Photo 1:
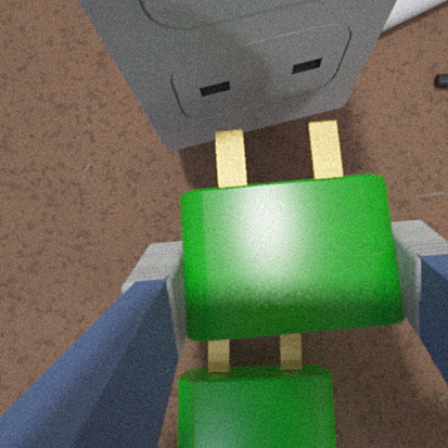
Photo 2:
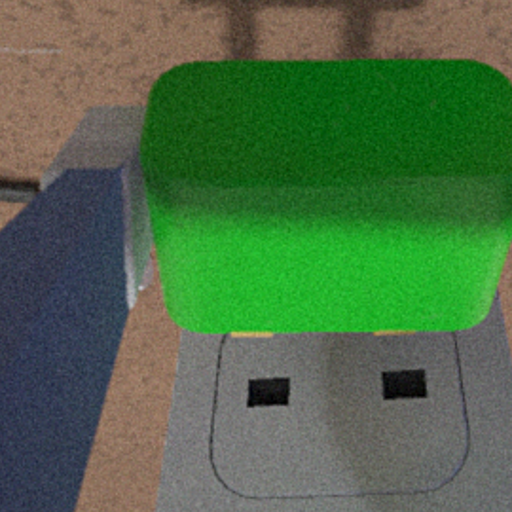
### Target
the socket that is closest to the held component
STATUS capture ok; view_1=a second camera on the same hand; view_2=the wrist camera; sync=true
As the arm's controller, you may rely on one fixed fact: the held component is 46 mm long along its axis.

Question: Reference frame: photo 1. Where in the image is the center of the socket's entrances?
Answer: (261, 77)

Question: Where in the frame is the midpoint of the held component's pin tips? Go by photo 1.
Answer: (275, 127)

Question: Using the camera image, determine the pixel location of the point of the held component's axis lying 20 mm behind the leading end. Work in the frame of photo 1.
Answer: (283, 210)

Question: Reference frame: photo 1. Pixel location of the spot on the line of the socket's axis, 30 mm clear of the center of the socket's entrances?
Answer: (298, 199)

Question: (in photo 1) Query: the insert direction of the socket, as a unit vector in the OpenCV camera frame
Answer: [-0.27, -0.95, 0.17]

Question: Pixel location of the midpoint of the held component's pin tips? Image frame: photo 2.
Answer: (322, 325)

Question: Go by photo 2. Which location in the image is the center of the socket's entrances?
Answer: (335, 388)

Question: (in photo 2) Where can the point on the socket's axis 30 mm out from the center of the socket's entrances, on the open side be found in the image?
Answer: (304, 282)

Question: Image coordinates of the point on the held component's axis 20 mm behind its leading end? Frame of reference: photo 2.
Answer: (327, 248)

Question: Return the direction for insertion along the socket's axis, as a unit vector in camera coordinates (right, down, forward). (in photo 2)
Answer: [0.18, 0.75, 0.63]

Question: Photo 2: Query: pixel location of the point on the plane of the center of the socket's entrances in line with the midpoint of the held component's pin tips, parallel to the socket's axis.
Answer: (332, 361)

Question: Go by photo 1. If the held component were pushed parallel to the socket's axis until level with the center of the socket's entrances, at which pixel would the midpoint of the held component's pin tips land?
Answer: (262, 86)

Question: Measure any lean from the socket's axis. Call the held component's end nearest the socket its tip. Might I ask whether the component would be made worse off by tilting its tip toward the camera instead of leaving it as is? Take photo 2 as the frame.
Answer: No

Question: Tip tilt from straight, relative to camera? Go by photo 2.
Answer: 3° away from the camera.

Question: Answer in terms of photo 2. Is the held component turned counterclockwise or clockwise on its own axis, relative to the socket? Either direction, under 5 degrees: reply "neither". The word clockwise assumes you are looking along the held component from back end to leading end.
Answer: neither

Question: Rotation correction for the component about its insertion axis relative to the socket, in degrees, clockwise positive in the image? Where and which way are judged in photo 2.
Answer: +3

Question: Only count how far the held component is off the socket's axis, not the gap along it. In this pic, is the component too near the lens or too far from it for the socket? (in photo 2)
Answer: Too far

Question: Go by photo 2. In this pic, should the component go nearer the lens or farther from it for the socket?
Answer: Nearer

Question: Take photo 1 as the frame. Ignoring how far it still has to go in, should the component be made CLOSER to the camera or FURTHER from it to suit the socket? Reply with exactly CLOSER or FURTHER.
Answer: CLOSER

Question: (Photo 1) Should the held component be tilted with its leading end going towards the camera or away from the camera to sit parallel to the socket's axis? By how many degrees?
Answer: 1 degree towards

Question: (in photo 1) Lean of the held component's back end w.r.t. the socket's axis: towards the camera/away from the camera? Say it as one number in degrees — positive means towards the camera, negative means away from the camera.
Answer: +1
